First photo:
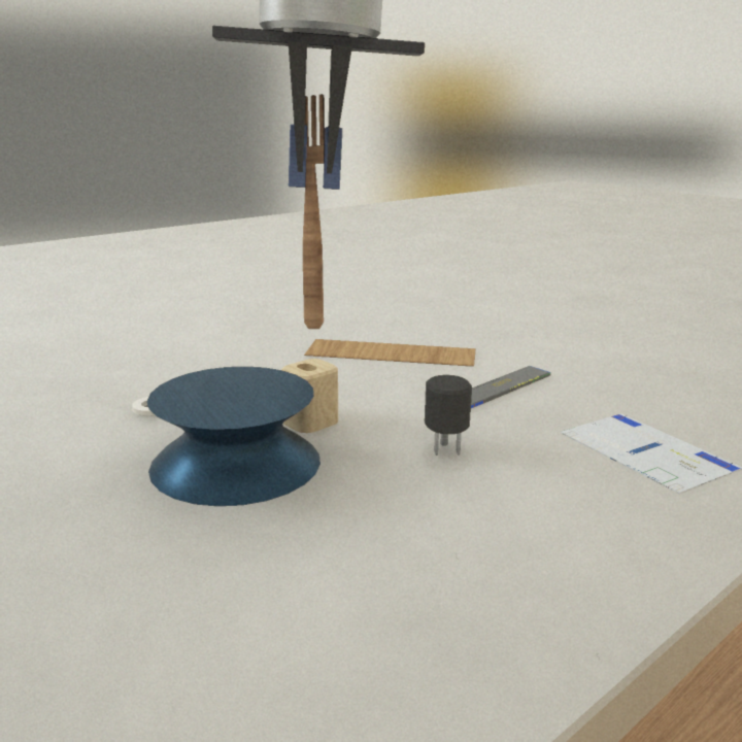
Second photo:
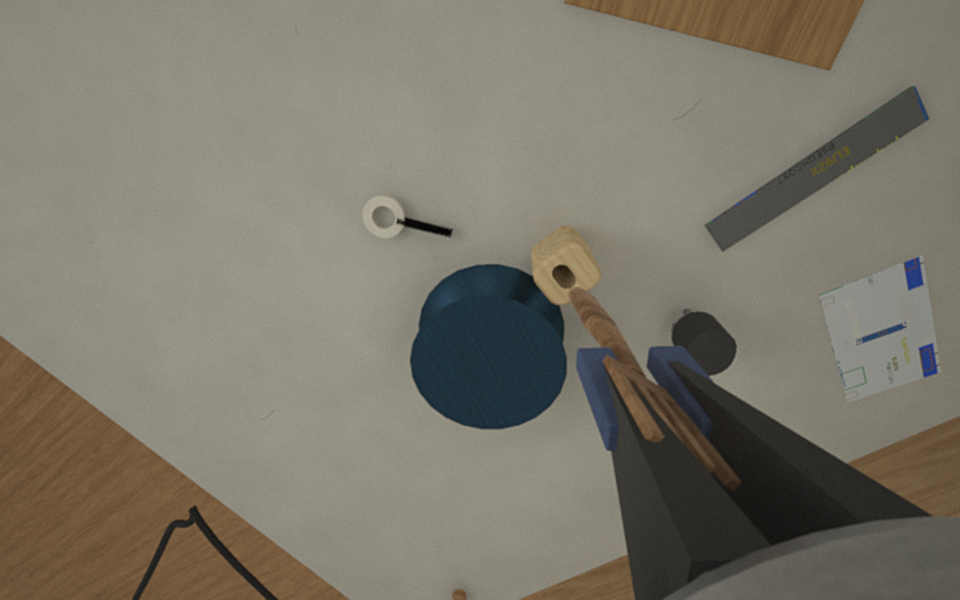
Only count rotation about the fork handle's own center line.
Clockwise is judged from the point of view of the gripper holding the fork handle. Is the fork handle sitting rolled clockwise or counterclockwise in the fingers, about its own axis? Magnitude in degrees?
32° clockwise
